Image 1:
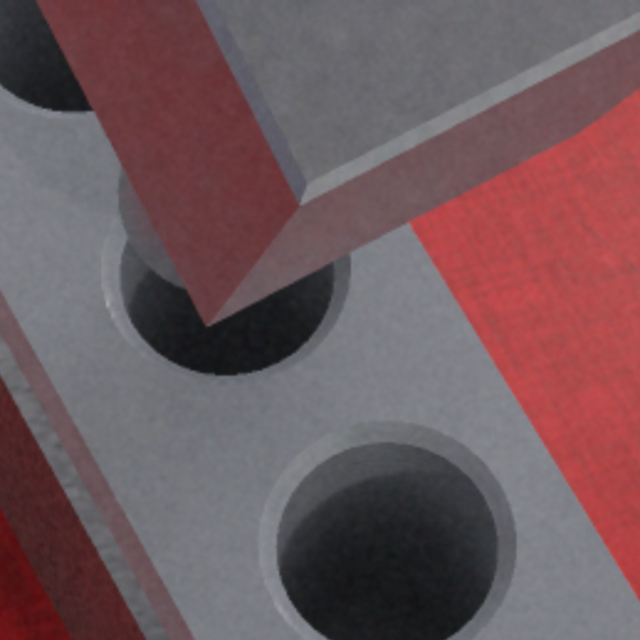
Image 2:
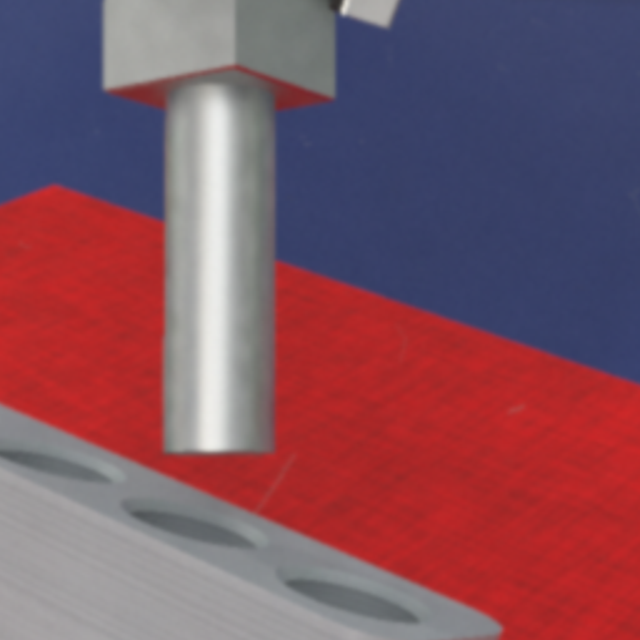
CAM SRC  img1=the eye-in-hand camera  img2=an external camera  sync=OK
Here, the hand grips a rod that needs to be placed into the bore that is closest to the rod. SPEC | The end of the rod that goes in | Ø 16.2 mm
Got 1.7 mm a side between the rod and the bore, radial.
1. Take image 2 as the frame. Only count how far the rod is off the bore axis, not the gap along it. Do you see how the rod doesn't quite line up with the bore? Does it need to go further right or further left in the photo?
It needs to go further left.

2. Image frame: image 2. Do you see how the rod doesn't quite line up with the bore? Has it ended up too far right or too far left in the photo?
It's ended up too far right.

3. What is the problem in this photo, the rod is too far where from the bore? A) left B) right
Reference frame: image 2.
B

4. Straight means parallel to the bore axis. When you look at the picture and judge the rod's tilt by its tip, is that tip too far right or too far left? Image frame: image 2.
The tip is too far right.

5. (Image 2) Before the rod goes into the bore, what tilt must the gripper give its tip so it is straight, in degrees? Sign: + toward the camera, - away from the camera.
-12.7°

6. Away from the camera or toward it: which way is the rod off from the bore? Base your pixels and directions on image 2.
toward

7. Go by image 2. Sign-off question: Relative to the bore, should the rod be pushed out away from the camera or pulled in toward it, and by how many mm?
Out away from the camera, 0.9 mm

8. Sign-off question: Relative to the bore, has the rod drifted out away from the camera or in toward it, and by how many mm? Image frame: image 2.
In toward the camera, 0.9 mm
